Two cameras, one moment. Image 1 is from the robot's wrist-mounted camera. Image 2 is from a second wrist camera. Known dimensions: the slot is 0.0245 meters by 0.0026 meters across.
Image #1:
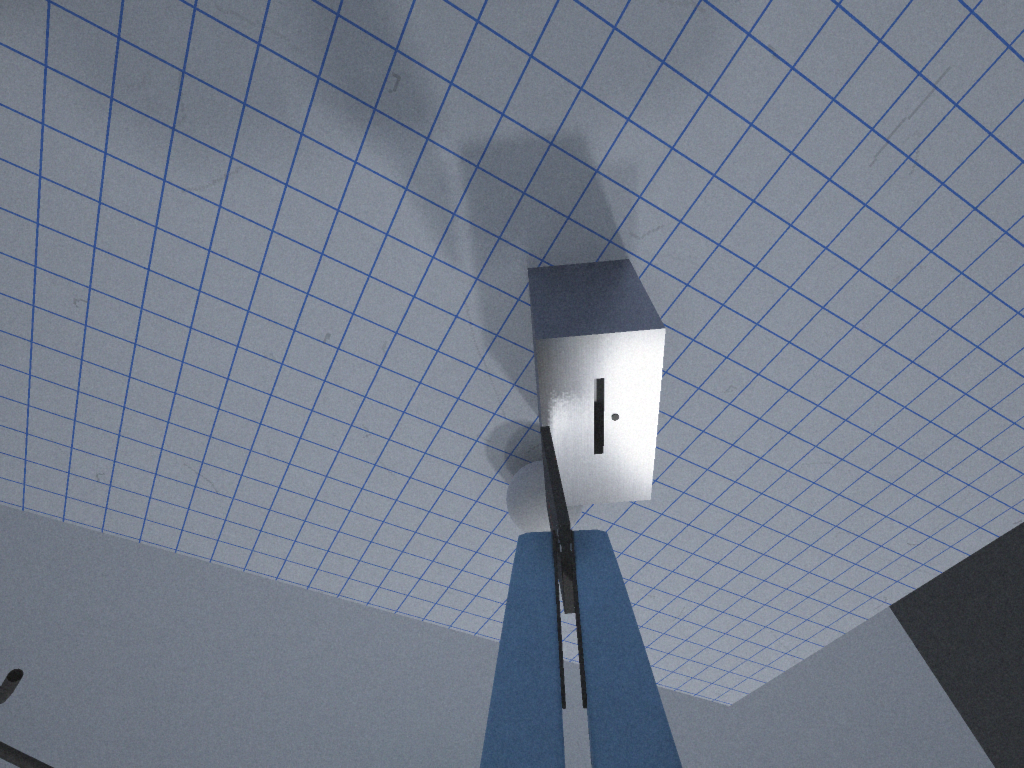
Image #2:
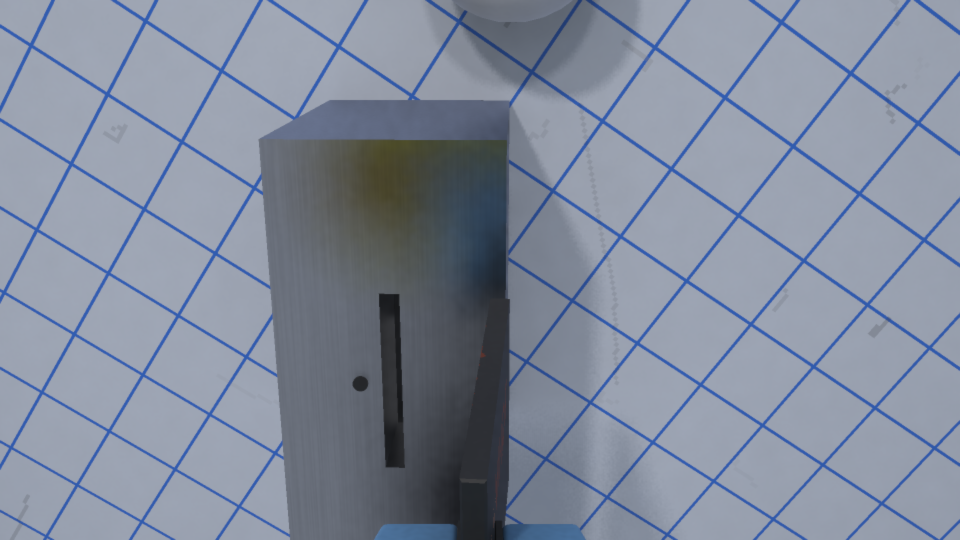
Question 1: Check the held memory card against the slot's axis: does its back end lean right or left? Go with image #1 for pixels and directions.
Right
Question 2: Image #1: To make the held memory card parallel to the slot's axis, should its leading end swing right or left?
Right
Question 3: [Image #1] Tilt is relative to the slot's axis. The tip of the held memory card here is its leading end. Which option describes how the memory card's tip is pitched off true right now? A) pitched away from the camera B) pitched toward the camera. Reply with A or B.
A
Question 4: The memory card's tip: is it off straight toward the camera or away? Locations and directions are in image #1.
Away, by 6°.
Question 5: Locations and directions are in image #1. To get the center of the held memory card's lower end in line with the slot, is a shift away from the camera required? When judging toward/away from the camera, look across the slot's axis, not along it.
No
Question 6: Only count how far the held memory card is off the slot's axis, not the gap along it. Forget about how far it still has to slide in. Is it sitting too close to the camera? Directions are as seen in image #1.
No
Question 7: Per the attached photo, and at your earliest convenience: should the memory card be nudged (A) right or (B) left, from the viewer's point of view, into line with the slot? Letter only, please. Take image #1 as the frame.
A
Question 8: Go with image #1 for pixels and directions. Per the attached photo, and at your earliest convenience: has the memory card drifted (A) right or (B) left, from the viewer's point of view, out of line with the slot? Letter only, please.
B
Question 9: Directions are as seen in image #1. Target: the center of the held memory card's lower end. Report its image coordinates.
(547, 467)
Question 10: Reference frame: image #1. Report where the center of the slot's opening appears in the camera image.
(599, 418)
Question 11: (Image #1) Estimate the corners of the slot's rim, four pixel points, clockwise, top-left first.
(593, 378), (604, 377), (603, 453), (593, 454)
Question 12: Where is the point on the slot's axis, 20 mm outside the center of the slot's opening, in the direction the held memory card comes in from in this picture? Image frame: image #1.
(612, 474)
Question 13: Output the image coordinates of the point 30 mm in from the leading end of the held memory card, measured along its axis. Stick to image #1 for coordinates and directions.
(565, 563)
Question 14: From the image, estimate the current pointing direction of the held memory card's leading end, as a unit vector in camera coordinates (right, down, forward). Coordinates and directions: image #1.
[-0.06, -0.48, 0.88]
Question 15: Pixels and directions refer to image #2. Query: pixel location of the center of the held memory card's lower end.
(500, 392)
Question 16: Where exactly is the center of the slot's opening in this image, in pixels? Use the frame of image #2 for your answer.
(392, 383)
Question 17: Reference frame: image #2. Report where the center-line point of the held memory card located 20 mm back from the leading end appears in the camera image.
(486, 506)
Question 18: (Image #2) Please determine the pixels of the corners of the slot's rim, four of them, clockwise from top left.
(378, 293), (399, 293), (404, 467), (385, 467)
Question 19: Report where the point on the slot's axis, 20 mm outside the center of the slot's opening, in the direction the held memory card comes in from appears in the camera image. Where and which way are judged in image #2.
(366, 463)
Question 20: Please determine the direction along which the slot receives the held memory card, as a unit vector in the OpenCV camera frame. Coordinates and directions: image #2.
[0.04, -0.30, 0.95]
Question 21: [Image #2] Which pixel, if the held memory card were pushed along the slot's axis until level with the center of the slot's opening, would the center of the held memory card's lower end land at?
(501, 353)
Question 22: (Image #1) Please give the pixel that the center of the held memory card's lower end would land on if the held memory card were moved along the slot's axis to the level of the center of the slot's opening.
(544, 436)
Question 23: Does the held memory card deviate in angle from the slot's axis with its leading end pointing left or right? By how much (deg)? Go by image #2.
Right, 1 degree
